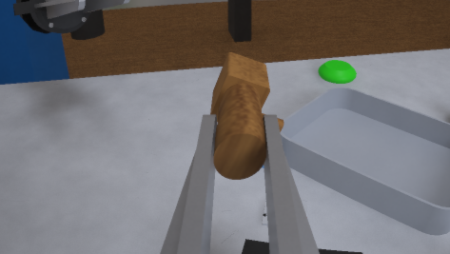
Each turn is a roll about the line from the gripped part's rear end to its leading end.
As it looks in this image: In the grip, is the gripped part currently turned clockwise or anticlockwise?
Clockwise
